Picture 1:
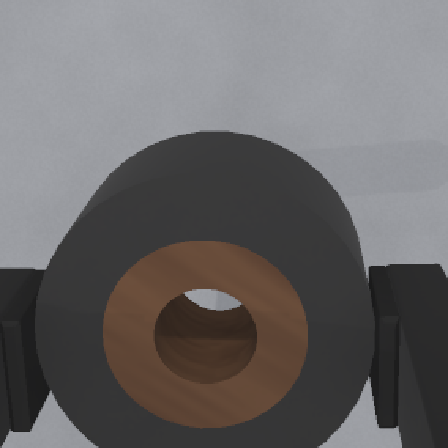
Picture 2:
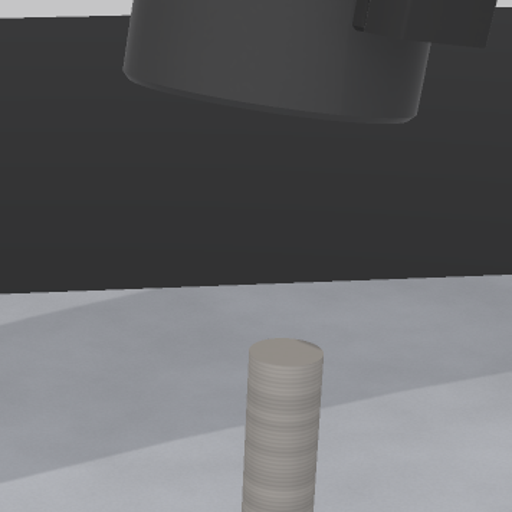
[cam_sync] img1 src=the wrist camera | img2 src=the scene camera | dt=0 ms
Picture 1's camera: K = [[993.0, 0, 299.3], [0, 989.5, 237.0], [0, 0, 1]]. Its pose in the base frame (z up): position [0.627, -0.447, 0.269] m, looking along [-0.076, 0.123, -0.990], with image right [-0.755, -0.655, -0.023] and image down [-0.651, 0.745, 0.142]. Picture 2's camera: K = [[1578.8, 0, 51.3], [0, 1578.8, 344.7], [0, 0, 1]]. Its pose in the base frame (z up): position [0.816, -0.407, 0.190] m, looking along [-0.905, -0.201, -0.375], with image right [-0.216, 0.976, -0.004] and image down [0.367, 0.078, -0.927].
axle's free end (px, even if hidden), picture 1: (204,239)
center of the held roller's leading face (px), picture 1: (218,269)
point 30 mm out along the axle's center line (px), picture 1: (176,272)
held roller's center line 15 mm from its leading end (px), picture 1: (209,315)
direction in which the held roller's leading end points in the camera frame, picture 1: [-0.01, -0.31, 0.95]
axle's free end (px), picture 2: (286,351)
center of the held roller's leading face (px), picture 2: (267,97)
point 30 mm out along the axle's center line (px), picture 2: (299,122)
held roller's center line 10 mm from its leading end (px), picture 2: (281,15)
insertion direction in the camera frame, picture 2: [0.00, 0.93, 0.38]
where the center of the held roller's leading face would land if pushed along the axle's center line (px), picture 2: (255,338)
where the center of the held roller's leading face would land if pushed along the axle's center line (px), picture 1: (239,234)
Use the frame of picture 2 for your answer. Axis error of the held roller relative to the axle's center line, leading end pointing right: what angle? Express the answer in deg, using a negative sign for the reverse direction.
-7
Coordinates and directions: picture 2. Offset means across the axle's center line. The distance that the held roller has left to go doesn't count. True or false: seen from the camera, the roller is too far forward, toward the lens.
False
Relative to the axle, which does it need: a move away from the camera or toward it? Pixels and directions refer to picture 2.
toward
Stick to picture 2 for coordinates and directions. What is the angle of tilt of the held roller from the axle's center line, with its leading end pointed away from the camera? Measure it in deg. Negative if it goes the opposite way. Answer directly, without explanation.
-8
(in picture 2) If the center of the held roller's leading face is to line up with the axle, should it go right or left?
right
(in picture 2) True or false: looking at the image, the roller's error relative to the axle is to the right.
False
